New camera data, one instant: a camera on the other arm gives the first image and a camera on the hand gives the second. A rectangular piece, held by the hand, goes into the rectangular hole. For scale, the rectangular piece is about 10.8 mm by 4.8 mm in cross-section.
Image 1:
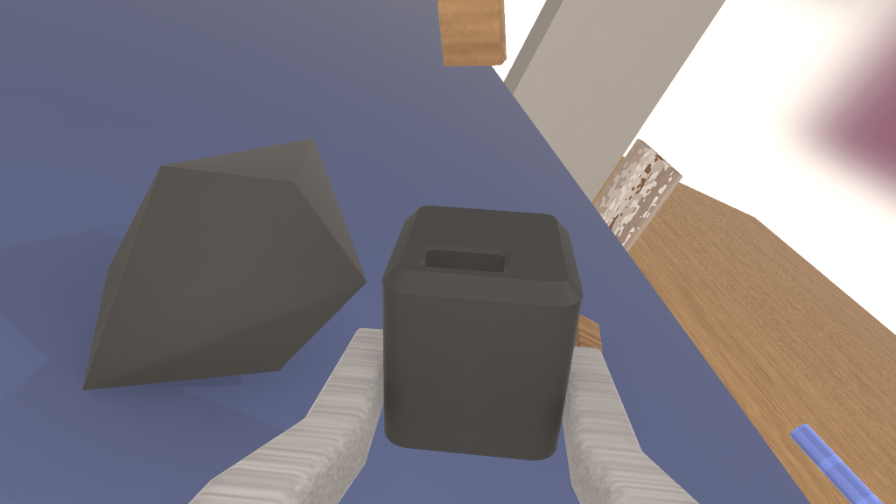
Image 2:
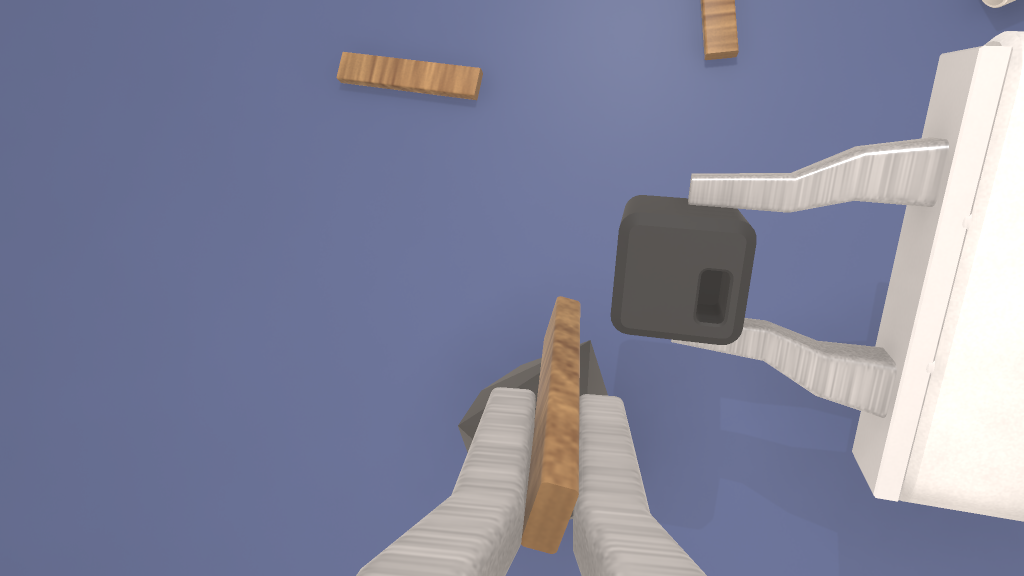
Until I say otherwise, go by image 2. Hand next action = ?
Tilt the rectangular piece's back end 6 degrees to the left and 8 degrees nearer to the camera, pivoting on its leading end. Turn it 13 degrees anticlockwise, as seen from its back end. Shift the rectangular piece 30.9 mm to the right. Then guide it straight in.

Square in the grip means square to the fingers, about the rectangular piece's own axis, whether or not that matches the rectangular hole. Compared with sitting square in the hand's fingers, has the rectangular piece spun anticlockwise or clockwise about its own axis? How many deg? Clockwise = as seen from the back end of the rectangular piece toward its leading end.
13 degrees clockwise
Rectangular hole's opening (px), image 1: [464, 257]
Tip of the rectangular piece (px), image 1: [475, 62]
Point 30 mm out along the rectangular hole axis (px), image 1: [477, 46]
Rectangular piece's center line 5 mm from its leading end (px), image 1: [473, 33]
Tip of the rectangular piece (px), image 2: [561, 322]
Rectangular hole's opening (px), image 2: [713, 297]
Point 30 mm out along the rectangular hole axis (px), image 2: [727, 345]
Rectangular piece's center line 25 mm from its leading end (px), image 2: [557, 390]
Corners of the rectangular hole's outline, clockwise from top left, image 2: [702, 270], [731, 272], [723, 325], [695, 322]
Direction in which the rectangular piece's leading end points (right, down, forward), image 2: [0.10, -0.40, 0.91]
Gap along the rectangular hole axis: 23.8 mm
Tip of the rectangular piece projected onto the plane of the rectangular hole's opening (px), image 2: [575, 289]
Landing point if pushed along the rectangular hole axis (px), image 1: [467, 187]
